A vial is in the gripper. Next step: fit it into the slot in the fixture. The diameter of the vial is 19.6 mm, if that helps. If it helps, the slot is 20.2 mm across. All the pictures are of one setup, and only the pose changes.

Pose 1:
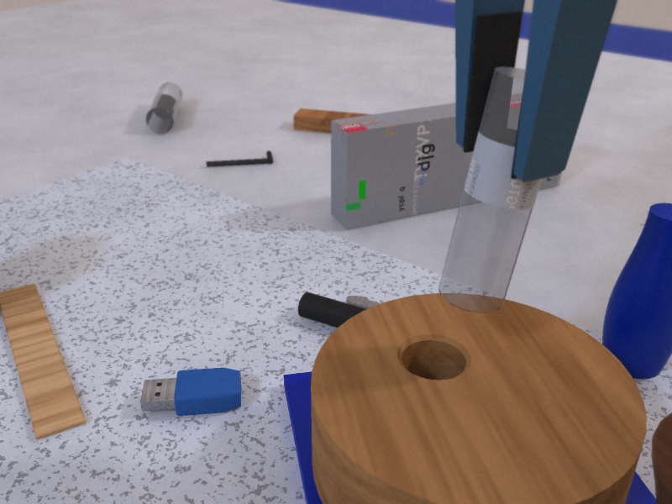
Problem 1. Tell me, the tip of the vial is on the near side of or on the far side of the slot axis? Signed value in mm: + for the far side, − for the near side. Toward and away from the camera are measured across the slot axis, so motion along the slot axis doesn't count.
2.5
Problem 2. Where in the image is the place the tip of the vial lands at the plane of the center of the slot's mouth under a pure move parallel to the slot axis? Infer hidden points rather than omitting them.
(463, 354)

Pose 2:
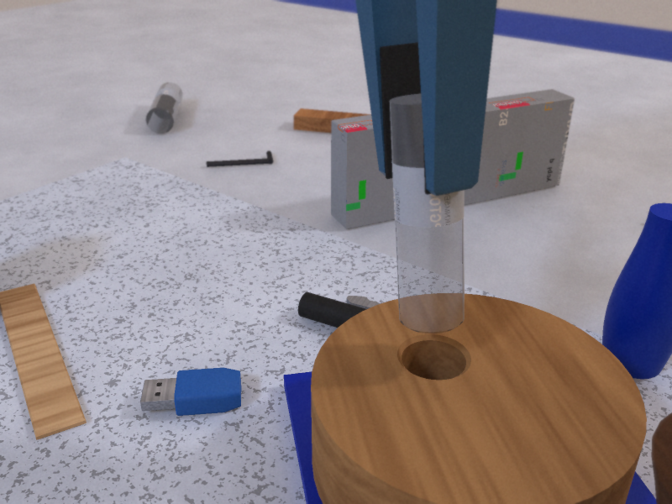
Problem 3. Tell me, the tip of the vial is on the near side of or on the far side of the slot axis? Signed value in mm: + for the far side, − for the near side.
-0.7
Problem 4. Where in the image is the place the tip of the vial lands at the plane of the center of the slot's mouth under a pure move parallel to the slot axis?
(428, 356)

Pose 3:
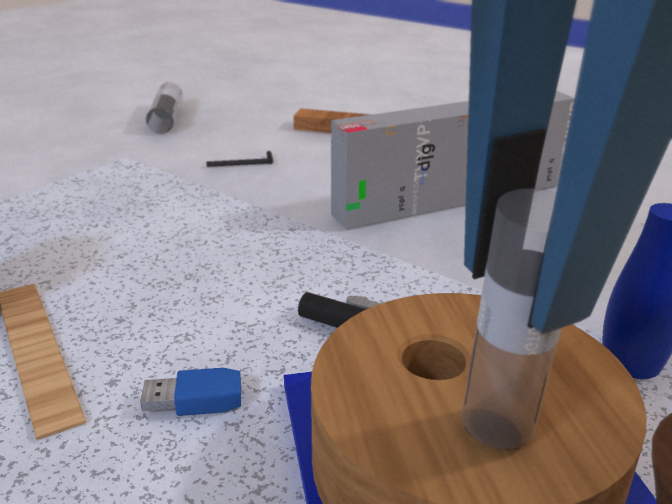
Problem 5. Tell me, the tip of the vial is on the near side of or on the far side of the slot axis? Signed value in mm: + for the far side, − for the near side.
-28.4
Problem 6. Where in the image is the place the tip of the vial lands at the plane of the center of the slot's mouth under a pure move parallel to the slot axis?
(496, 430)

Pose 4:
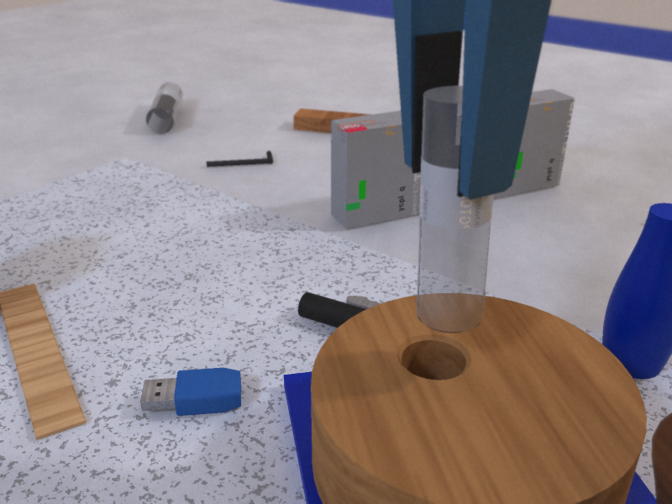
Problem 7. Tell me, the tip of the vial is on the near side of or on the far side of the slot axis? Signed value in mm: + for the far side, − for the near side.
-2.4
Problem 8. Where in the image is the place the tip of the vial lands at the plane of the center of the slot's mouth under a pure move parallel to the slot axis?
(444, 362)

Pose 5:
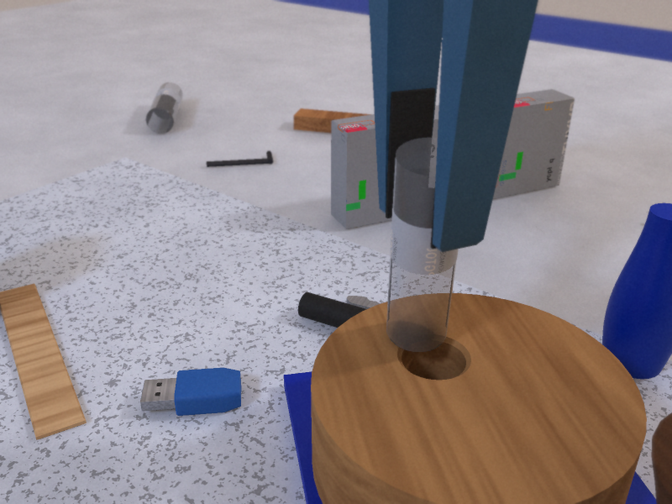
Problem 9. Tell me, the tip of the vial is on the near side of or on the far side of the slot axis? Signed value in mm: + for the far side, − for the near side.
9.7
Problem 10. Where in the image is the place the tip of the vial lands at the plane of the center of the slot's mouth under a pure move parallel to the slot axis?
(415, 335)

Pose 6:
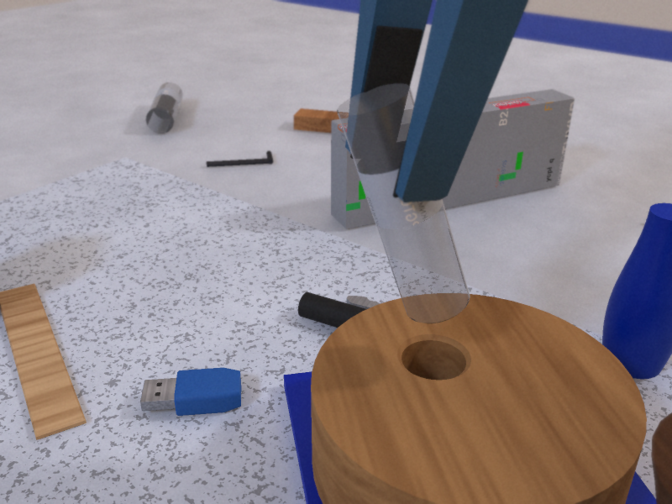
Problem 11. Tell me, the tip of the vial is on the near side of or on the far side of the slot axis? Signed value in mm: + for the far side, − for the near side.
0.1
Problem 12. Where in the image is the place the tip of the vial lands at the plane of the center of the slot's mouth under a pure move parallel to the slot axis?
(433, 355)

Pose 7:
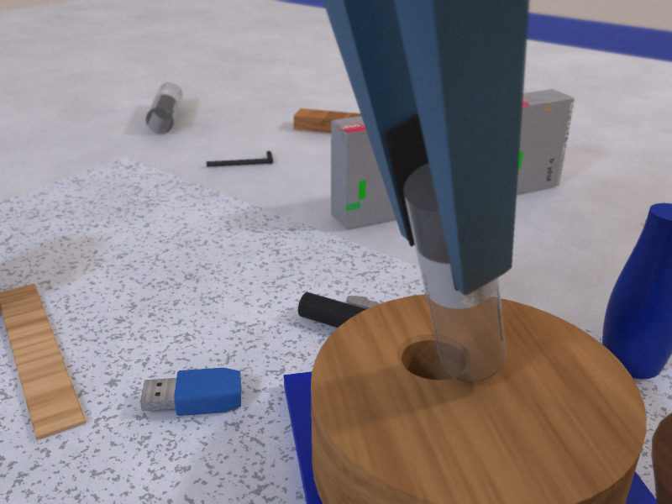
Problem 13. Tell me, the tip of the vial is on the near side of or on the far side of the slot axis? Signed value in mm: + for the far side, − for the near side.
-5.9
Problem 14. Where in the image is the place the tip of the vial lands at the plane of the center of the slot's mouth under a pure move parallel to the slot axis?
(470, 373)

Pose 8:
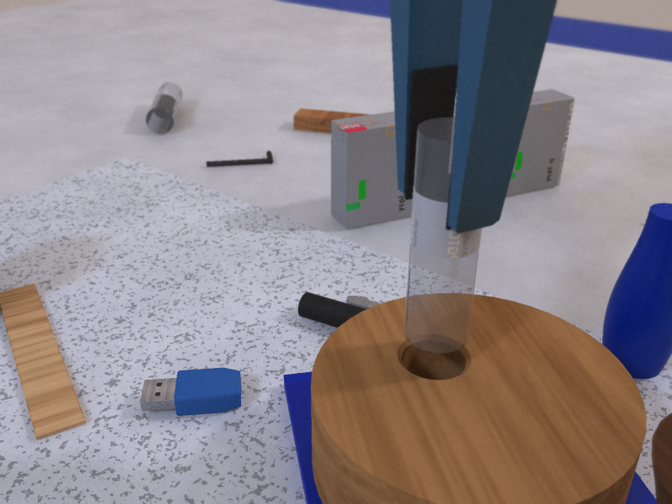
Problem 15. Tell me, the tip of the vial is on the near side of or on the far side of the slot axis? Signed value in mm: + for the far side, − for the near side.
0.0
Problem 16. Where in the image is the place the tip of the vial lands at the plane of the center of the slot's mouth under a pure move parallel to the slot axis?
(434, 356)
